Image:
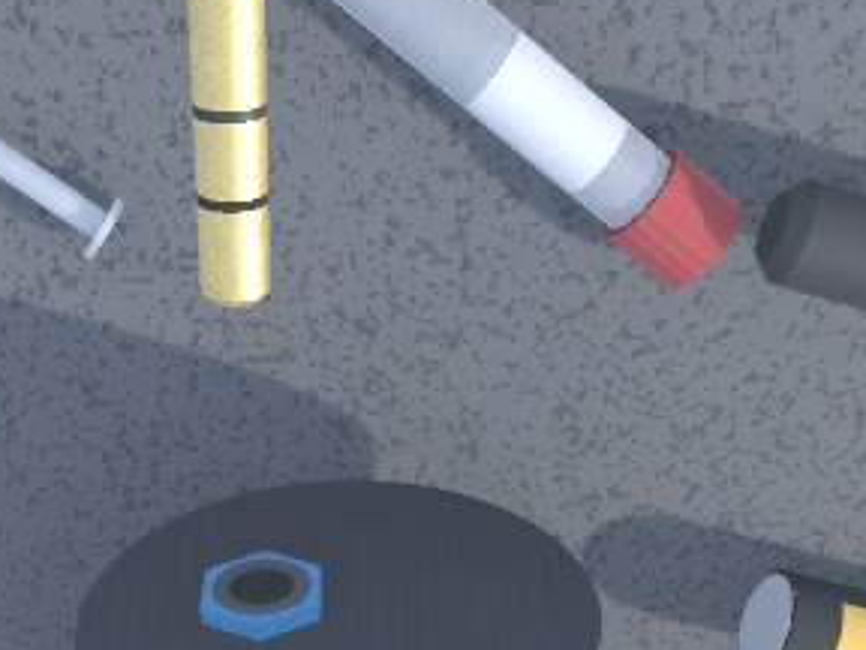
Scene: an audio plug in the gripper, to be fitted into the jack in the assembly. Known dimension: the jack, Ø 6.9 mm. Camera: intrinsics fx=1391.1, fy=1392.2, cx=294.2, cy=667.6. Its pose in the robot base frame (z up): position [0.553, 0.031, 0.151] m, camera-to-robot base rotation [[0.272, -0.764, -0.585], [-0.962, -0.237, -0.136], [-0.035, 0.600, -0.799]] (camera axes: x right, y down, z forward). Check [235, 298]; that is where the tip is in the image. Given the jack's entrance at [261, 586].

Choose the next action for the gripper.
Swing the audio plug's rear end 3° left, pivoting on its tip. Move the audio plug 1 mm to the near side. Then guide it straight in.
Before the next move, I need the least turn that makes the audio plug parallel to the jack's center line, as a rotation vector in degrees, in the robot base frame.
[0, 0, 3]
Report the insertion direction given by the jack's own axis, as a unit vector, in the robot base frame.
[-0.94, -0.33, 0.00]
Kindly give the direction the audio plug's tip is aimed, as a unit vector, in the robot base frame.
[-0.96, -0.28, 0.00]
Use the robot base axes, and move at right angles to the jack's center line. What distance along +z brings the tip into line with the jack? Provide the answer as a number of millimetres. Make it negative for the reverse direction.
1
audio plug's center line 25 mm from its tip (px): [226, 5]
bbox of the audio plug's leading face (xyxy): [211, 289, 259, 307]
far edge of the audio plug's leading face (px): [234, 289]
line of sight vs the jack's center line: 57°
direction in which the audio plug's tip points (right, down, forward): [0.01, 0.80, 0.60]
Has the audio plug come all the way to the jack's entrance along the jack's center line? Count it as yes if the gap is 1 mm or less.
no
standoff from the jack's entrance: 31 mm
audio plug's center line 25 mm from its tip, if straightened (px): [210, 6]
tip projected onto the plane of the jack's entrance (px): [260, 582]
